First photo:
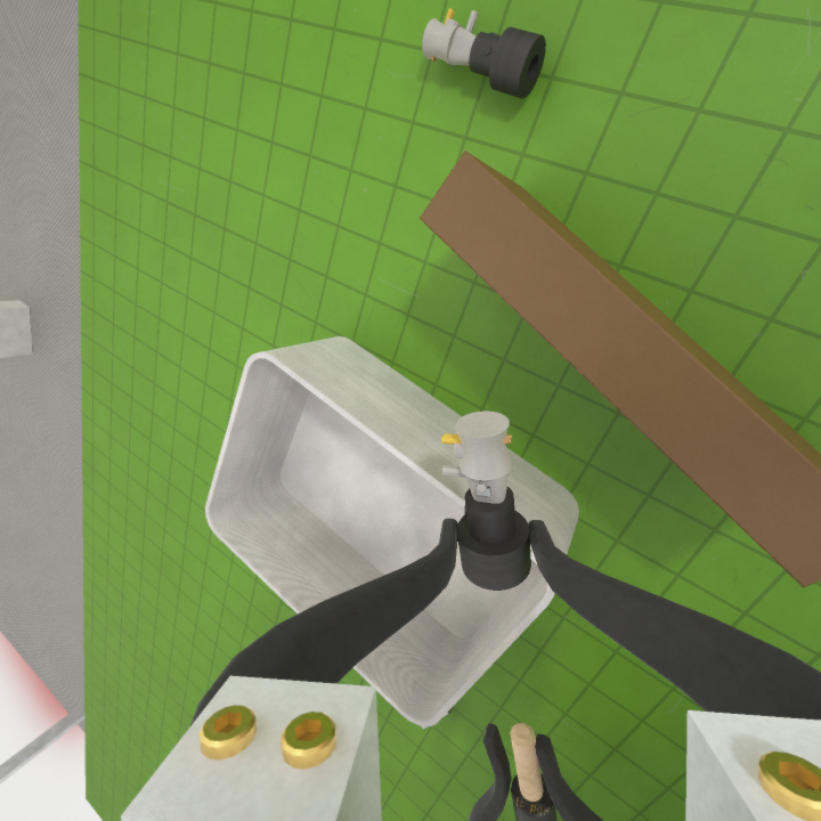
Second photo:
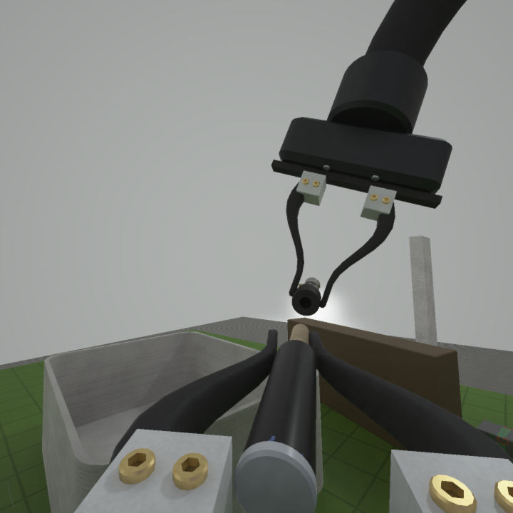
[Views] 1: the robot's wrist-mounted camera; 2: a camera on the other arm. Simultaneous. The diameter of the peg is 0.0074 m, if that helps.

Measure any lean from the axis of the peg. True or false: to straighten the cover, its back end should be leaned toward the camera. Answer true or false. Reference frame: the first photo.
false
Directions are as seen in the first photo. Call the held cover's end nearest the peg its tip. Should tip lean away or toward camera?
toward
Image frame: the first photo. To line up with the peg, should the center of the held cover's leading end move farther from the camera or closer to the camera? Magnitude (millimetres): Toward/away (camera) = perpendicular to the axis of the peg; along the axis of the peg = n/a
Closer, 2.3 mm
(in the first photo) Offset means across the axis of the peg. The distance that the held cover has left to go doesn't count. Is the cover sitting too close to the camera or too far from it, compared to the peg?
Too far
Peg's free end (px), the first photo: (522, 731)
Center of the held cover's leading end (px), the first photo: (495, 563)
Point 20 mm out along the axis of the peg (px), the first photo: (514, 683)
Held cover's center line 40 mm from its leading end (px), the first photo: (483, 437)
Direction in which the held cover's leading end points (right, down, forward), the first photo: [0.16, 0.89, 0.43]
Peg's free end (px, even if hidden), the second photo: (300, 331)
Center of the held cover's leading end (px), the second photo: (305, 302)
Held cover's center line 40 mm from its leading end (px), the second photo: (311, 286)
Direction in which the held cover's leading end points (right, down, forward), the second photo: [-0.31, 0.16, -0.94]
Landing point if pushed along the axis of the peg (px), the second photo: (299, 335)
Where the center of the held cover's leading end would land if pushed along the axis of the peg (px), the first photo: (522, 723)
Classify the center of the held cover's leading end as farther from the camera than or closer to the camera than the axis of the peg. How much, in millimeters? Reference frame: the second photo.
Farther, 2.3 mm
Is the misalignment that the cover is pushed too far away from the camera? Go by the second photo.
Yes
